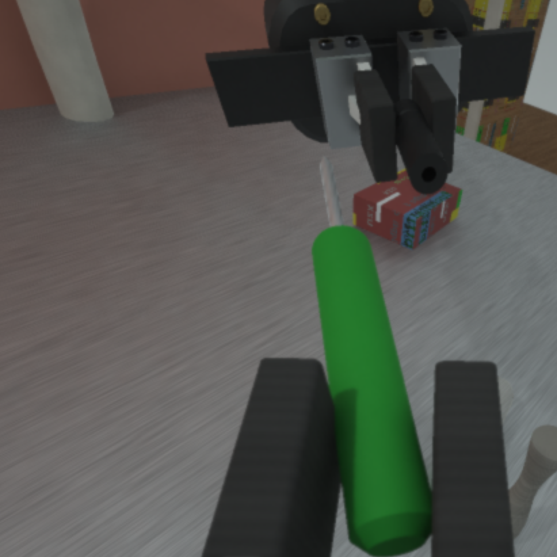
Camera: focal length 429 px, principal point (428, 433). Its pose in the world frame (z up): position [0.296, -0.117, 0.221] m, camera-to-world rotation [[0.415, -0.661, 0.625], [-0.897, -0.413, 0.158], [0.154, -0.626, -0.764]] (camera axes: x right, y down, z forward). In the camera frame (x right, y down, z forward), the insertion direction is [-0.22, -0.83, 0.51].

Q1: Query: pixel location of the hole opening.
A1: (429, 174)

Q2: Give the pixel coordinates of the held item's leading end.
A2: (324, 157)

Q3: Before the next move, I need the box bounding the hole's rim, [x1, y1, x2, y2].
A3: [421, 166, 436, 182]

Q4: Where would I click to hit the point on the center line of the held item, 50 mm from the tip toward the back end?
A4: (351, 304)

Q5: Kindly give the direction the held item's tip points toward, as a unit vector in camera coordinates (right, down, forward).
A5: [-0.22, -0.83, 0.51]

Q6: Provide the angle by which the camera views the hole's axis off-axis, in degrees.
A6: 30°

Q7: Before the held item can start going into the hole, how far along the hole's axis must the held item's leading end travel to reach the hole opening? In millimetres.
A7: 7.9 mm

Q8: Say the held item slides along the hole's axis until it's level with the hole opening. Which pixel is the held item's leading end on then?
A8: (321, 140)

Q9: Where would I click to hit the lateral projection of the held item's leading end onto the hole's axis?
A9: (435, 190)

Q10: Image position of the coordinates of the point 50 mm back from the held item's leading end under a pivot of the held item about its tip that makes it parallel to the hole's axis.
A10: (351, 304)

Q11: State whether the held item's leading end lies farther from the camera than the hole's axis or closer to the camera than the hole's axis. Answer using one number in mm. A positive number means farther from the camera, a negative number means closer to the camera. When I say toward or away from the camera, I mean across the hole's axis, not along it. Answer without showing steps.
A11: -16.5

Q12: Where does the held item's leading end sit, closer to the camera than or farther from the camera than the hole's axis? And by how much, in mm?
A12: closer, 16.5 mm

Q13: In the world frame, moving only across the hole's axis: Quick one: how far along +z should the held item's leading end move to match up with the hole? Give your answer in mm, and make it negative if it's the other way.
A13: -5.9

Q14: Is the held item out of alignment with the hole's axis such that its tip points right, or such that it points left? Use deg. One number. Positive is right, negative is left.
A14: 0

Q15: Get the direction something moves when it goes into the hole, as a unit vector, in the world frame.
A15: [0.78, 0.62, 0.10]

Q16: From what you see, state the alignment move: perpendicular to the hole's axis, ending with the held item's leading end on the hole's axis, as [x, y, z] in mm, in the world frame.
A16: [17.8, -21.5, -5.9]
